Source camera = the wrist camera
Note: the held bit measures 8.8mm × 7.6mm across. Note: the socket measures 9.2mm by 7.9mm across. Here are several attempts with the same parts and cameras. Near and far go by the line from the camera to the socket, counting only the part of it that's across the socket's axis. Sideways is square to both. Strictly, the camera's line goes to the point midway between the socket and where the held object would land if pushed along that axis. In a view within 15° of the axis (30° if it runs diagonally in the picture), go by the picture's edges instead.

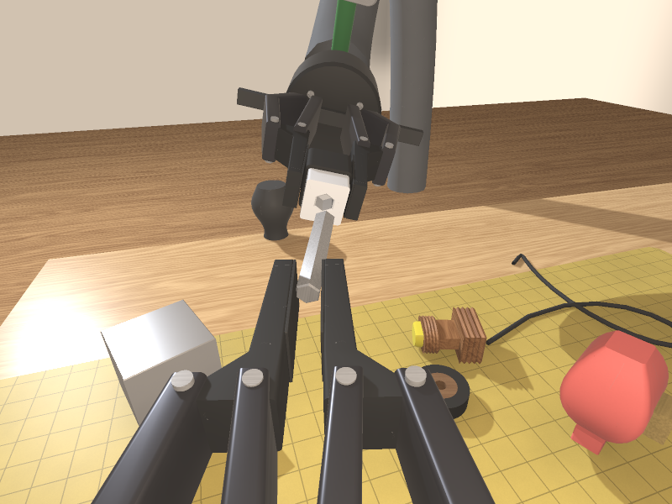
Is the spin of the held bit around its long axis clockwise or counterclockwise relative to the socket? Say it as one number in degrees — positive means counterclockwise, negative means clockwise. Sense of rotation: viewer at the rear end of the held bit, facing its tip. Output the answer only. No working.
4

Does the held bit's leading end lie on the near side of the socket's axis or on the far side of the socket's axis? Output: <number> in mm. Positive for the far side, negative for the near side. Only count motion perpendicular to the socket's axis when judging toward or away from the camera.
-7.2

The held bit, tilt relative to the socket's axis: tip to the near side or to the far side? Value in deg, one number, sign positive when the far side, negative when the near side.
1

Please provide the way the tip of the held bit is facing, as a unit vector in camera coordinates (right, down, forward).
[0.10, -0.59, 0.80]

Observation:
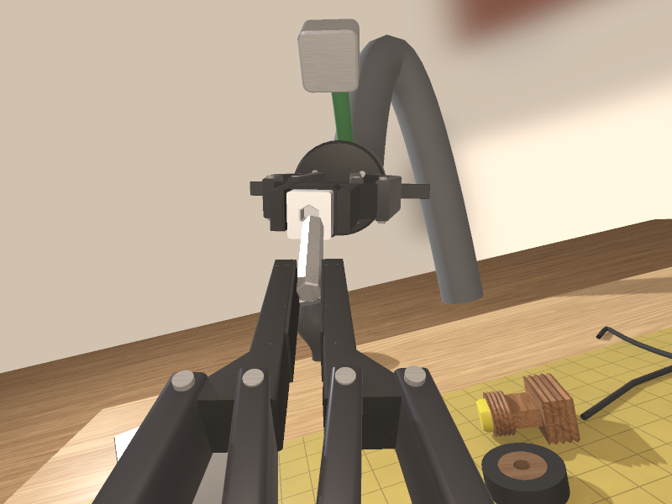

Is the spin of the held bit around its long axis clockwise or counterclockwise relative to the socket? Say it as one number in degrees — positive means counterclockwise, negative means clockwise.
17

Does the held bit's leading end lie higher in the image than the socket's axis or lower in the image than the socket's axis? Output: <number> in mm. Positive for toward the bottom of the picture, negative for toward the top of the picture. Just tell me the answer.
0.9

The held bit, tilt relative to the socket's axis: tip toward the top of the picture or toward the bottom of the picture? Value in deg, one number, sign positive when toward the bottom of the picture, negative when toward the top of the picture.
-19

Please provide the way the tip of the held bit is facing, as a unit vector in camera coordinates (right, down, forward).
[-0.02, -0.54, 0.84]

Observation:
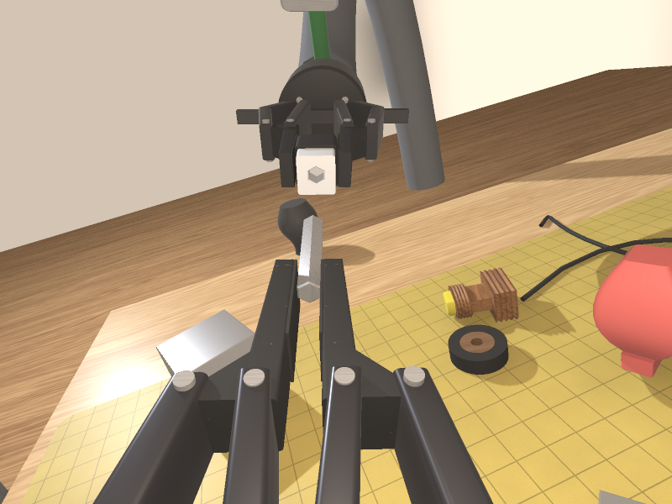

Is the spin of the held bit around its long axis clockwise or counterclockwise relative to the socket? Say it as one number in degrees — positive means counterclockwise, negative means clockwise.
0

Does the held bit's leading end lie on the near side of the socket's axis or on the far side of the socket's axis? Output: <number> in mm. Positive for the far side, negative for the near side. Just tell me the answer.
0.0

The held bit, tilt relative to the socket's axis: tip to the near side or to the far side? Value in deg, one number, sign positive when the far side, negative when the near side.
0

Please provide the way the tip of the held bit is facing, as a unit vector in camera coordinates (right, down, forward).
[-0.02, -0.54, 0.84]

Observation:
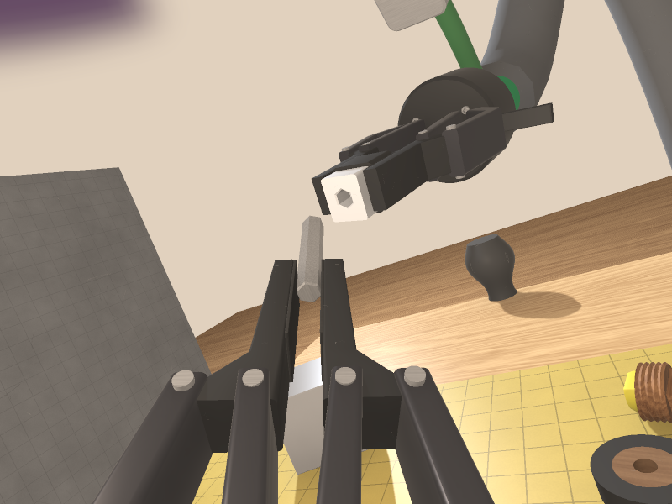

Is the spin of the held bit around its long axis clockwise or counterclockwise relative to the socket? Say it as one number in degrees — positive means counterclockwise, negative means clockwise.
-2

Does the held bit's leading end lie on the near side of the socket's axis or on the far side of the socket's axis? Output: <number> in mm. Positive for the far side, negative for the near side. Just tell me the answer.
0.6

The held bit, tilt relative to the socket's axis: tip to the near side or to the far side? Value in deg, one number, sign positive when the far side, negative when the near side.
27

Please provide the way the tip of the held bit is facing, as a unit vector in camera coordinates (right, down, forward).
[-0.02, -0.54, 0.84]

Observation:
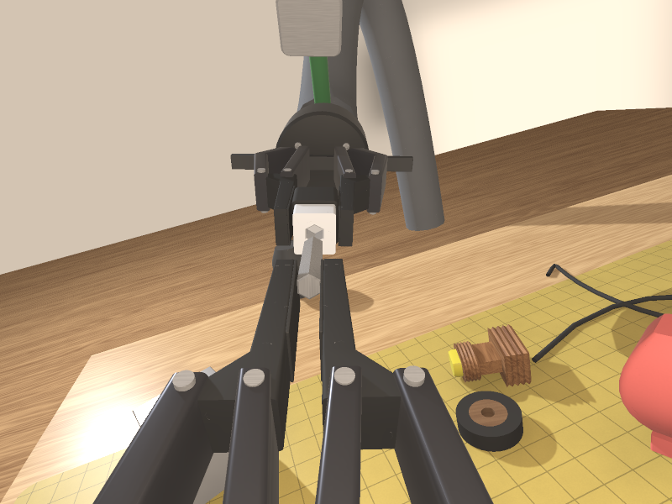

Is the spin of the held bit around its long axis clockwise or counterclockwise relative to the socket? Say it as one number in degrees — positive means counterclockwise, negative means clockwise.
1

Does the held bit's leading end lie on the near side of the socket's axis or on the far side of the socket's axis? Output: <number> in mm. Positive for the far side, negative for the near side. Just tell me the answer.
-4.1

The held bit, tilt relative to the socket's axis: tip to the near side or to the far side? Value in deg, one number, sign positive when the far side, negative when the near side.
11

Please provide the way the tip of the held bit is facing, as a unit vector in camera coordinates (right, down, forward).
[-0.02, -0.30, 0.95]

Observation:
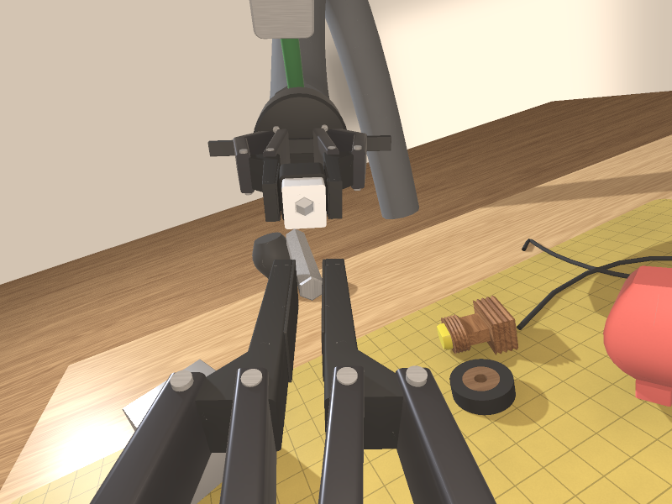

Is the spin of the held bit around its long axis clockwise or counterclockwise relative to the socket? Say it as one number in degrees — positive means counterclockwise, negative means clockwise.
0

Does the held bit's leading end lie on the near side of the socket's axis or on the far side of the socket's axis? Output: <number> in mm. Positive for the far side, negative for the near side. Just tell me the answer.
3.2

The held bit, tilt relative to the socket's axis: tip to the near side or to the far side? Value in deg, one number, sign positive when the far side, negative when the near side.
5

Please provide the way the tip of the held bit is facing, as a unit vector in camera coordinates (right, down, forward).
[-0.20, -0.38, 0.90]

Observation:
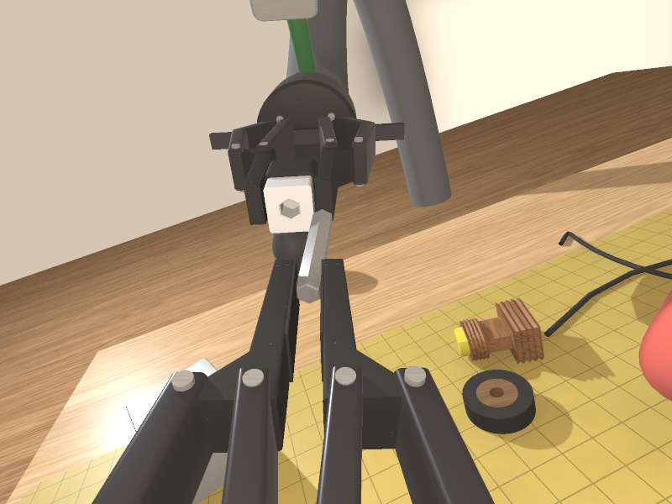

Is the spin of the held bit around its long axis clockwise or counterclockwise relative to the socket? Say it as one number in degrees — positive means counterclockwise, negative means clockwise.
0

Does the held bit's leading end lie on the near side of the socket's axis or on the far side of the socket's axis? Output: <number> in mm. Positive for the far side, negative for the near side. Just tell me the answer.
-2.7

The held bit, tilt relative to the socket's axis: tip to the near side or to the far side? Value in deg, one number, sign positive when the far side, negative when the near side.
-7

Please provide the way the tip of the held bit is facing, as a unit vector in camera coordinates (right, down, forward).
[0.08, -0.60, 0.80]

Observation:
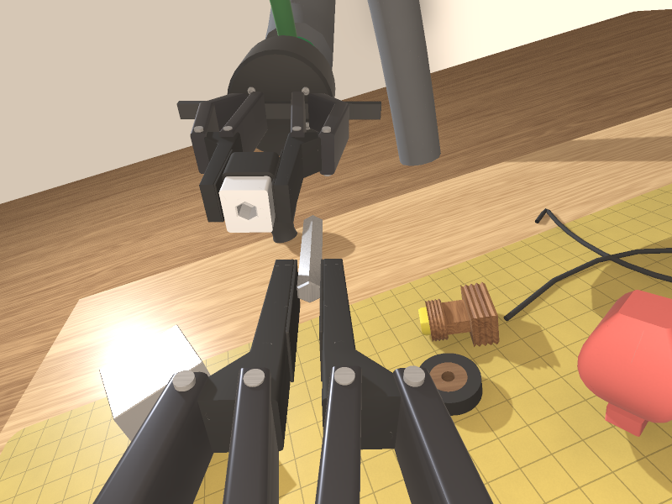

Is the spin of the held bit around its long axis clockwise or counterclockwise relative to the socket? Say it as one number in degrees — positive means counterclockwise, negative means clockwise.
0

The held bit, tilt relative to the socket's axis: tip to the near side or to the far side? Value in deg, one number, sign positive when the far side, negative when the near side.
7

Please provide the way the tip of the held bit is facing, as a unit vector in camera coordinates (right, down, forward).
[-0.02, -0.54, 0.84]
